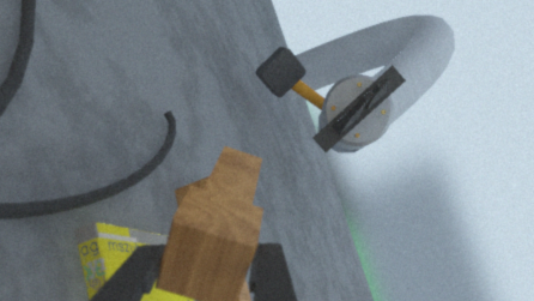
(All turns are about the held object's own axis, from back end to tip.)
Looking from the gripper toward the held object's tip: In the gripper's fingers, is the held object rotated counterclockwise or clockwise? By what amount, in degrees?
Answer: 20 degrees clockwise

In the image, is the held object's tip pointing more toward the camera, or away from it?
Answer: Away

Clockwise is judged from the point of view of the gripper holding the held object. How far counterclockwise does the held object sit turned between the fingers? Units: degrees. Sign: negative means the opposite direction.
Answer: -20
